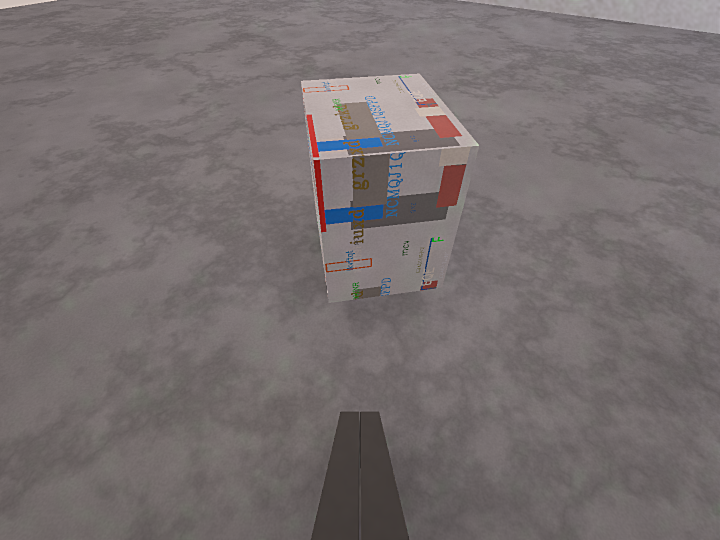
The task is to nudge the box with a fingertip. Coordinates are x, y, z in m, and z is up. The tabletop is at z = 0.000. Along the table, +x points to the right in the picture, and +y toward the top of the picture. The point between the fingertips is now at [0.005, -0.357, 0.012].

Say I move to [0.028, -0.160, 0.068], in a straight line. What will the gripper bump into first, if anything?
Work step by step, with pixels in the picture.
Path of the gripper's tip: [359, 431] to [399, 48]
Height above the table: 0.012 m to 0.068 m
After 0.064 m, a finger hits the box at [366, 242].
Answer: The box
